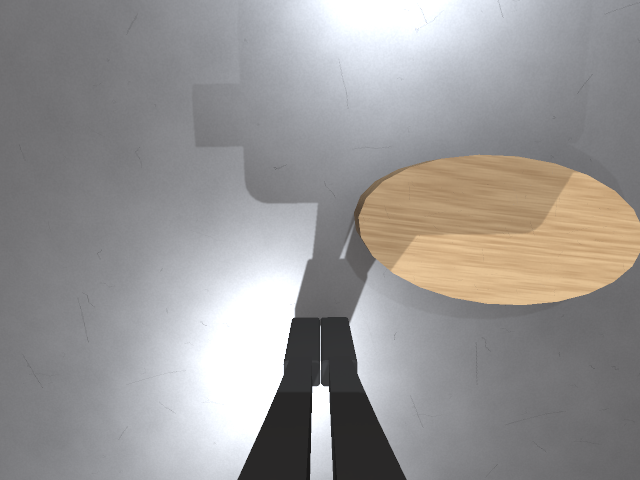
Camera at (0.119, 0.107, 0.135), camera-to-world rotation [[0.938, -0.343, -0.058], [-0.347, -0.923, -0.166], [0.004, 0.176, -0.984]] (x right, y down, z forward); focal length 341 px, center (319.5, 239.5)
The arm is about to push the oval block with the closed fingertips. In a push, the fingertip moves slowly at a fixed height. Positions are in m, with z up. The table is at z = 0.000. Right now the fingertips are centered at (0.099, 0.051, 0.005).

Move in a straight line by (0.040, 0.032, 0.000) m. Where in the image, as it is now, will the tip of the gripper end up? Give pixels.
(388, 220)

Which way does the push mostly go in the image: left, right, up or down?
up

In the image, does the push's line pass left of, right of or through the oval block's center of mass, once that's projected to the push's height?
Left of it

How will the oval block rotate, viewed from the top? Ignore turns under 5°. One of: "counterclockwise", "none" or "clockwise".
clockwise
